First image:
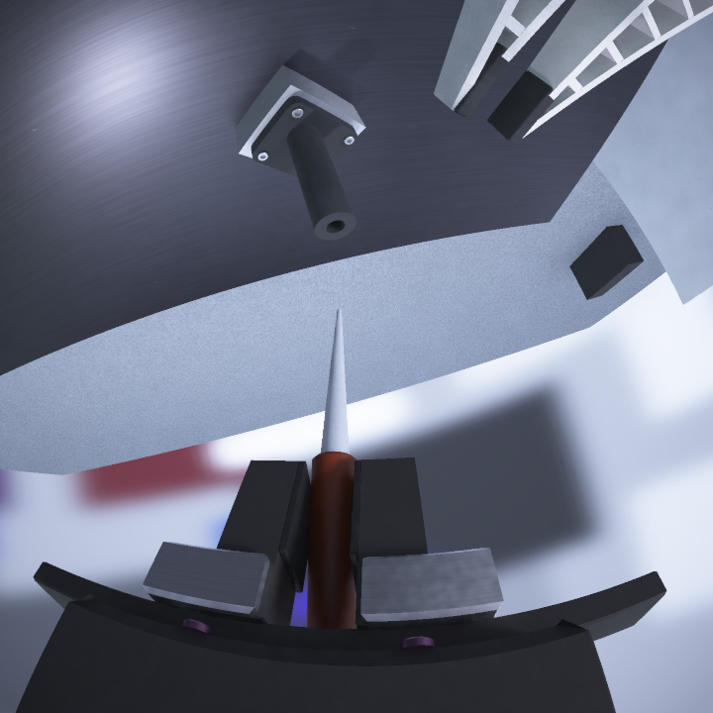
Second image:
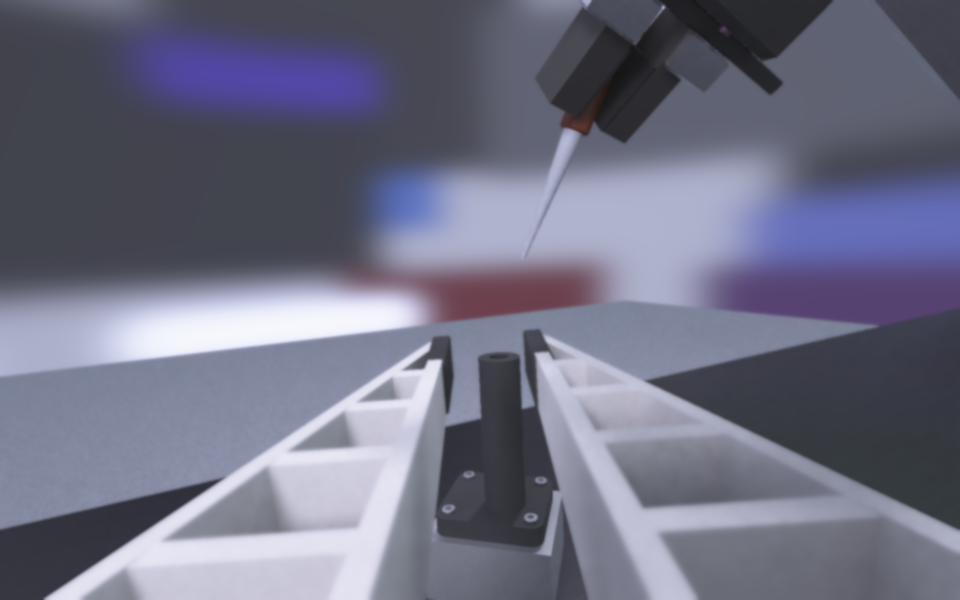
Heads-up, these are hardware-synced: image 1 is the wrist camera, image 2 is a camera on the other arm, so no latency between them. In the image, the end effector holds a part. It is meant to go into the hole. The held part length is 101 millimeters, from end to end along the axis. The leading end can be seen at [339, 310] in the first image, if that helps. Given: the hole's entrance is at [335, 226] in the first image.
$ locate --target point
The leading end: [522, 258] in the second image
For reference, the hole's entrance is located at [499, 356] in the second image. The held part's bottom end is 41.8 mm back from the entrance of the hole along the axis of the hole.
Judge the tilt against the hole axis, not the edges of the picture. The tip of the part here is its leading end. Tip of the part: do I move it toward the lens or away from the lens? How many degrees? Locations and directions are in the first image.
Toward the lens, 21.1°

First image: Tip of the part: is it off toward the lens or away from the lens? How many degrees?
Away from the lens, 21.1°

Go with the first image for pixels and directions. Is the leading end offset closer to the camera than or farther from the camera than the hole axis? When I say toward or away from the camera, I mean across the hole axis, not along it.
closer

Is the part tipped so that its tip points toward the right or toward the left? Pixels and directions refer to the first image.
Its tip points toward the right.

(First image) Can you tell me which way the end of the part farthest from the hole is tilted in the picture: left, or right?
Left

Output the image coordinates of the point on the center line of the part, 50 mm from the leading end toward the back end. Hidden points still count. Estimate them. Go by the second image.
[569, 141]

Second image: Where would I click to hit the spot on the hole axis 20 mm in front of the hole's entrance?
[497, 311]

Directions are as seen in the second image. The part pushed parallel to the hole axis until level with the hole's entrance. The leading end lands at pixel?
[526, 356]

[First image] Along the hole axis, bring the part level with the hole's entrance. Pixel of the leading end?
[311, 222]
